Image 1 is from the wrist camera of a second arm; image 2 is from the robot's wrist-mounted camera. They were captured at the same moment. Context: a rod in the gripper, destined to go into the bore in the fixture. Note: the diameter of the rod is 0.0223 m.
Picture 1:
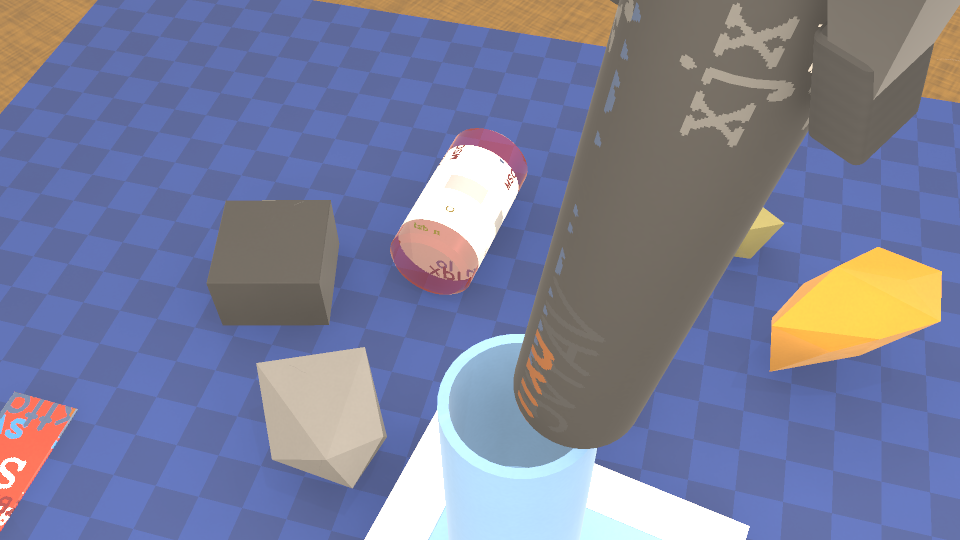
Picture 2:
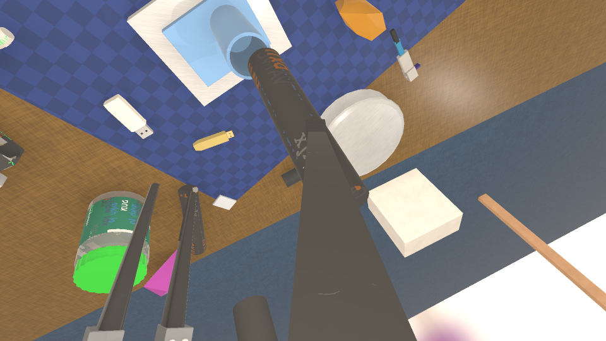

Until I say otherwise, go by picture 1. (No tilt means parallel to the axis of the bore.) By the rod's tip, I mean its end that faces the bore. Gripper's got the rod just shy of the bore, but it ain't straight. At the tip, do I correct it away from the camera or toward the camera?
Toward
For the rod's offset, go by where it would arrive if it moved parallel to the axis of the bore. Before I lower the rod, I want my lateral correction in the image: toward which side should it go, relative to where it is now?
The left.
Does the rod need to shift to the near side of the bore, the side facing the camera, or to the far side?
near
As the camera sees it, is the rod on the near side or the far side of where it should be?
the far side
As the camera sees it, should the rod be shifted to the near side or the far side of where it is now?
the near side
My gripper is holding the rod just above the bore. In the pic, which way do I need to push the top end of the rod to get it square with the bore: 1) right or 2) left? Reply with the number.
2
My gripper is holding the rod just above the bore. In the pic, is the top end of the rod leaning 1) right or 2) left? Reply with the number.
1
